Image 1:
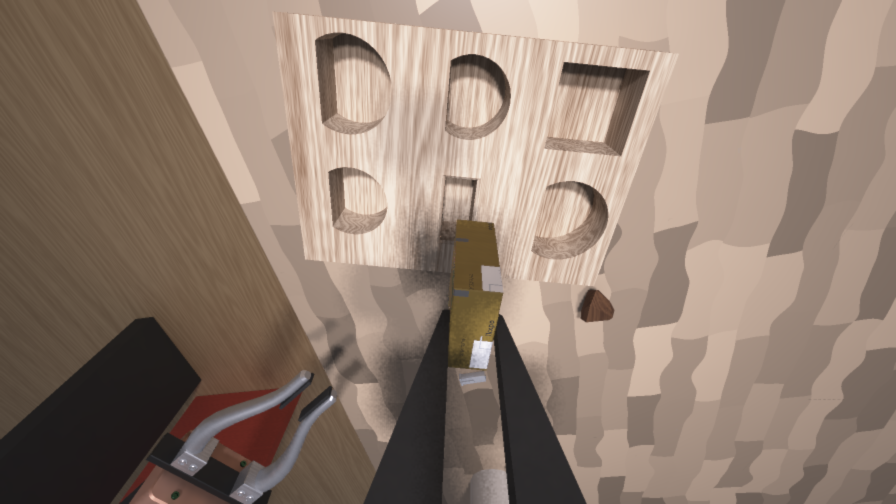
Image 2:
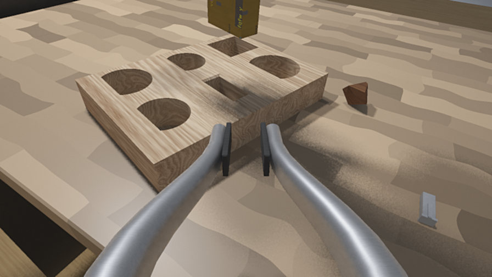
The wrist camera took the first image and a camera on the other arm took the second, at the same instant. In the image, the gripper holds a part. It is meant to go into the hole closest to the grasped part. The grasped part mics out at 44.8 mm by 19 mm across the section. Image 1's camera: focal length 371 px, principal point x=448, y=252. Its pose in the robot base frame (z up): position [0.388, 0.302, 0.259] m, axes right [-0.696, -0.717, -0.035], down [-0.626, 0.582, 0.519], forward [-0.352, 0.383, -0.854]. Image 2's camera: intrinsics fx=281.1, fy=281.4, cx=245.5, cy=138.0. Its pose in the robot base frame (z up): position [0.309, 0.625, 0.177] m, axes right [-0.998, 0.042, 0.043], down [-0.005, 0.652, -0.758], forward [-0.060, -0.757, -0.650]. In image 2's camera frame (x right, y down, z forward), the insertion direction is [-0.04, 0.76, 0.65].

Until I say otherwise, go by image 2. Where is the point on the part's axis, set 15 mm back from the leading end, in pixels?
x=232, y=10
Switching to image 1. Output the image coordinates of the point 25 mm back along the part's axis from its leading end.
x=470, y=285
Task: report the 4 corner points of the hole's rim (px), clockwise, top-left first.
x=445, y=178, x=477, y=181, x=468, y=243, x=439, y=241
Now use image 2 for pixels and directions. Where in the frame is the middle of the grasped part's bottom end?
x=232, y=28
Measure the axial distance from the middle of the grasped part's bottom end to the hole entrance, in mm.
55
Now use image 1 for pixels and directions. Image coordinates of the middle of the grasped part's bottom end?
x=470, y=257
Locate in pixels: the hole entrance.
x=457, y=212
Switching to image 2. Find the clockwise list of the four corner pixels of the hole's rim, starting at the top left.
x=203, y=80, x=219, y=74, x=249, y=92, x=233, y=99
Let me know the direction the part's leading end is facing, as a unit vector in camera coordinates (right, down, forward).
[-0.06, 0.74, 0.66]
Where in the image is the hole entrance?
x=226, y=86
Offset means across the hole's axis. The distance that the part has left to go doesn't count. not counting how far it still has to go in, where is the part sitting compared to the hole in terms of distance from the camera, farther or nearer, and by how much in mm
farther, 5 mm
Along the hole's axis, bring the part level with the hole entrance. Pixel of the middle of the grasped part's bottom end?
x=231, y=83
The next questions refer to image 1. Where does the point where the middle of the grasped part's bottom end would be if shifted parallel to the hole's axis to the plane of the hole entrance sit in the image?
x=468, y=213
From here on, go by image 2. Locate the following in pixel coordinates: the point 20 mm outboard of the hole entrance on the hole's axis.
x=226, y=67
